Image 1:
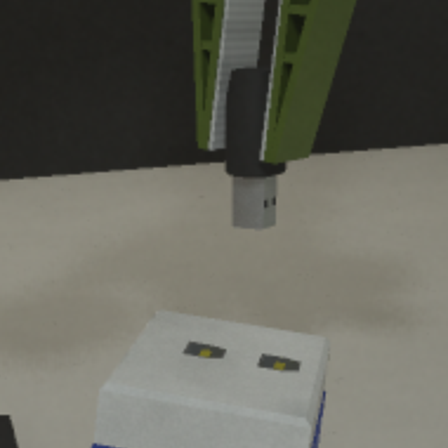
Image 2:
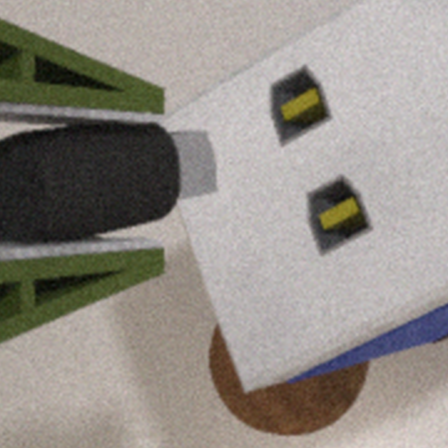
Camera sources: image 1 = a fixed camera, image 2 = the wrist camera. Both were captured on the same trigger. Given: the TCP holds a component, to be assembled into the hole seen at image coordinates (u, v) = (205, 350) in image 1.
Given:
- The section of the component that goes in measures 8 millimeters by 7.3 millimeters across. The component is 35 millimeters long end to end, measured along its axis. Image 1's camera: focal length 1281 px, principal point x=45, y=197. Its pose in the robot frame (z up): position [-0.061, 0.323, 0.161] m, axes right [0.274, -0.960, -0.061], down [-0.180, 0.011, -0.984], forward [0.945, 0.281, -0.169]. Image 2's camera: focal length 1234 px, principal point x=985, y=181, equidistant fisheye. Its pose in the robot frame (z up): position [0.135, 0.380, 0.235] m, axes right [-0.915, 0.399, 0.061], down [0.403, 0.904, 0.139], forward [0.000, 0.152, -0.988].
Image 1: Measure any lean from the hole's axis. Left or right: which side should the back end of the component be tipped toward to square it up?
Right
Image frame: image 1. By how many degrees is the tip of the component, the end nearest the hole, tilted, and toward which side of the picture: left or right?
6° to the right
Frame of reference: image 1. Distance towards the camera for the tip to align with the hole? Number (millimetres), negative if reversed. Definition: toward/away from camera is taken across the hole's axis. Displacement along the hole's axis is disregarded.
0
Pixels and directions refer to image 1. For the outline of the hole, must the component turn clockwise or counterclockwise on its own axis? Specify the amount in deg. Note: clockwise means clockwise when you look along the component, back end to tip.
24° counterclockwise
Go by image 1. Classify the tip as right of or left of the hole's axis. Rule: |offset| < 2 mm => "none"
Right
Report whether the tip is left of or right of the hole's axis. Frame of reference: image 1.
Right
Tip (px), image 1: x=255, y=225
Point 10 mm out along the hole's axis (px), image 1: x=210, y=309
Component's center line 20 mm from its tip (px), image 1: x=256, y=137
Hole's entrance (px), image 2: x=335, y=213
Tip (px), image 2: x=190, y=161
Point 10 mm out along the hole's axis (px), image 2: x=300, y=215
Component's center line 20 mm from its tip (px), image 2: x=93, y=178
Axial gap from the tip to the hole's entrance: 31 mm
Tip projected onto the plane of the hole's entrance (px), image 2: x=315, y=164
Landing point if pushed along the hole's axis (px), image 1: x=239, y=356
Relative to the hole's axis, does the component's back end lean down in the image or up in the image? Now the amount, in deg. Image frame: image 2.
6° down
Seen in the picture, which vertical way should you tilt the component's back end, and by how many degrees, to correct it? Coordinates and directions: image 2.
Up, 6°
